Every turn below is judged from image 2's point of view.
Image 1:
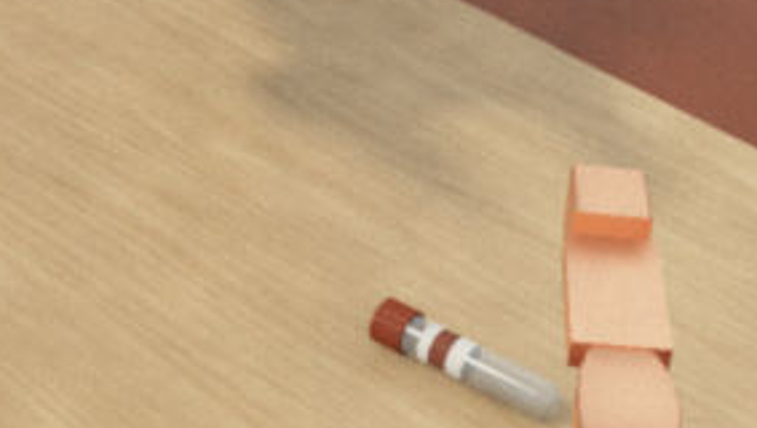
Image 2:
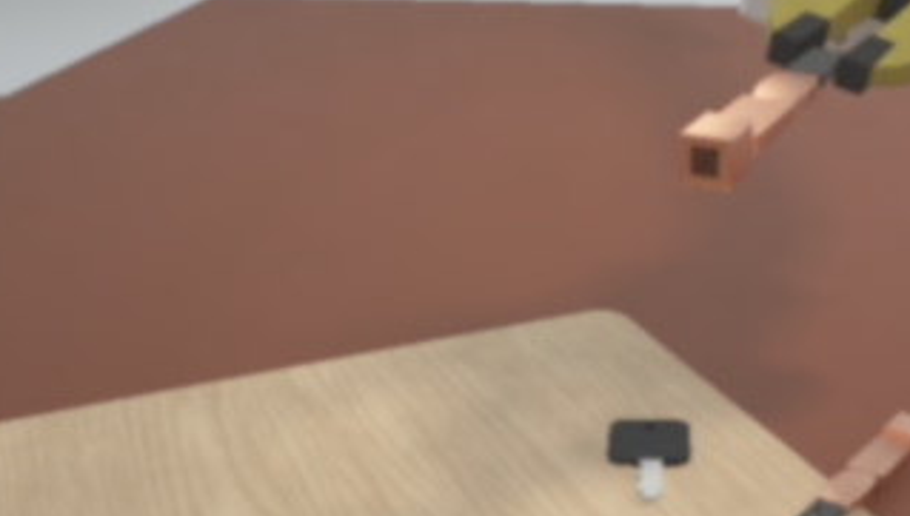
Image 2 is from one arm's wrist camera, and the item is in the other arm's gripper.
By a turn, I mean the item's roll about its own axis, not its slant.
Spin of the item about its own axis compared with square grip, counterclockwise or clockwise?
counterclockwise
